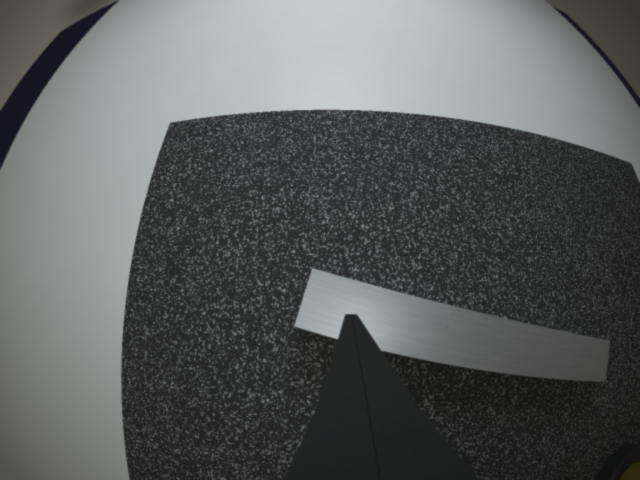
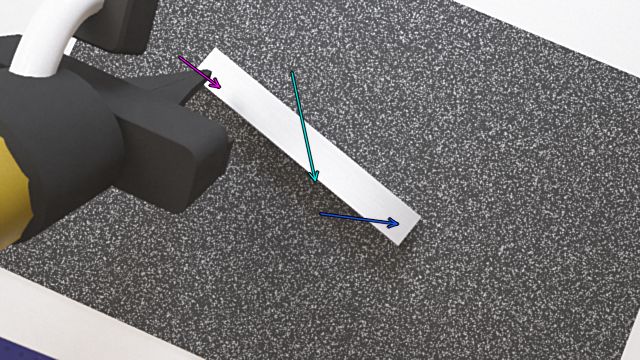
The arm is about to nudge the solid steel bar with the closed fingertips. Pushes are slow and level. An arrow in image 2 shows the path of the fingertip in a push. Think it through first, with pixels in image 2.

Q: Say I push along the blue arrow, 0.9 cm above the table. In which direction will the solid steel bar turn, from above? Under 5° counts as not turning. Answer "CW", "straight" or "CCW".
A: Center of mass: [305, 147]
Path: [320, 213] to [396, 223]
Looking along the push, its line passes 5.5 cm right of the center of mass.
Pushing on the right turns it counterclockwise.
Answer: CCW
